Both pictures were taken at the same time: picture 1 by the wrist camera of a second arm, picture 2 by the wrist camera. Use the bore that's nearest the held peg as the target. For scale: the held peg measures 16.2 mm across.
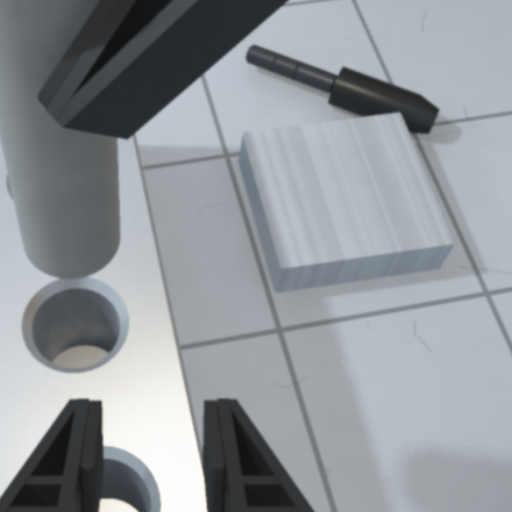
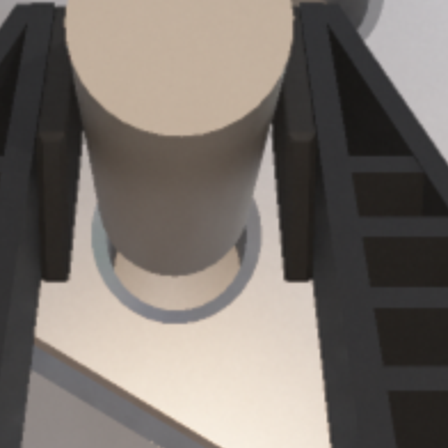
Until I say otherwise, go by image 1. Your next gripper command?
Move the held peg 1.4 mm to the left and 0.6 mm toward the viewer. Then guide it straight in.
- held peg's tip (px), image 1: [71, 236]
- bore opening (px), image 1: [75, 323]
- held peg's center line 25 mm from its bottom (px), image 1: [60, 142]
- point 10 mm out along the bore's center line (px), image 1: [72, 299]
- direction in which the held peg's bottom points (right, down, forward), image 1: [-0.02, 0.54, 0.84]
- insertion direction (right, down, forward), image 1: [-0.02, 0.53, 0.85]
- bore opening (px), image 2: [176, 232]
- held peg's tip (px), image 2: [173, 195]
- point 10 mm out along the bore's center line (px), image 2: [176, 218]
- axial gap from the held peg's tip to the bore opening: 31.2 mm
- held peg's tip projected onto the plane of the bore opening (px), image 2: [175, 245]
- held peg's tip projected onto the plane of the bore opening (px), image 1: [82, 319]
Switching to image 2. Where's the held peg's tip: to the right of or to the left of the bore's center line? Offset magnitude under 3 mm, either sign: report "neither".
neither
